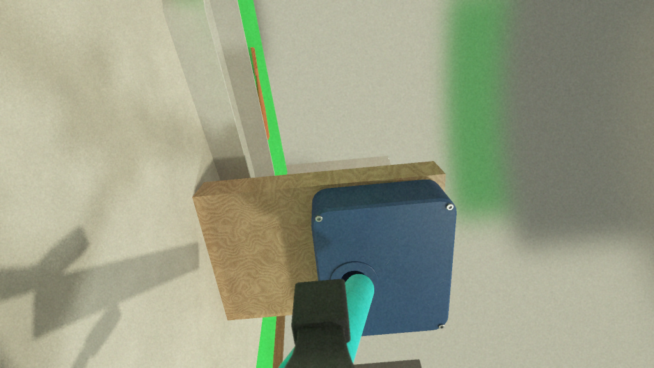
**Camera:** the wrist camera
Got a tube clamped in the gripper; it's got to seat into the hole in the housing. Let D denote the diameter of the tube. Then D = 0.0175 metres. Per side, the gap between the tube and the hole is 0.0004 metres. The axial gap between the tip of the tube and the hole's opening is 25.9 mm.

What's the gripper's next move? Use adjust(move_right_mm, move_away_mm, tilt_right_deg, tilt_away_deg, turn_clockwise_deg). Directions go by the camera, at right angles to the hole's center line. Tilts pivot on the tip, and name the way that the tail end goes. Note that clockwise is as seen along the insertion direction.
adjust(-2.8, 16.6, 8, 31, 0)
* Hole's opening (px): (353, 281)
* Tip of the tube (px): (359, 289)
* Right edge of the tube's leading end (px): (374, 287)
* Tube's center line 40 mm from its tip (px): (350, 306)
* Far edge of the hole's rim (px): (355, 292)
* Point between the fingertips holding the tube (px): (326, 334)
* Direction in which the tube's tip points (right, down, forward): [0.20, 0.10, 0.97]
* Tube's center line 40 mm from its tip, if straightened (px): (368, 347)
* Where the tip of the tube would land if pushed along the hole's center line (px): (354, 261)
